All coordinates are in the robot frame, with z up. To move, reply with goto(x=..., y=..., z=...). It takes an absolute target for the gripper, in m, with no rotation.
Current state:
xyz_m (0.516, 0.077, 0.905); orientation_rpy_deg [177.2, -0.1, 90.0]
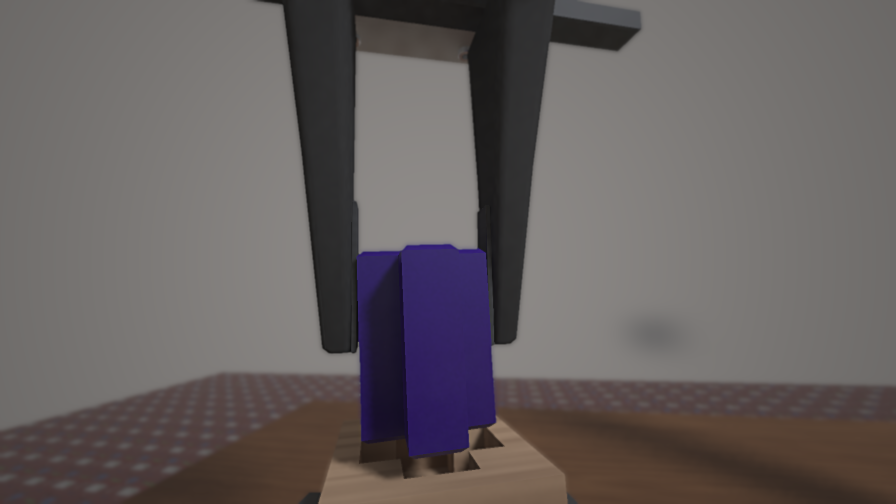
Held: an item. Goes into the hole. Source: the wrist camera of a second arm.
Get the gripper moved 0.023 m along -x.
goto(x=0.493, y=0.077, z=0.905)
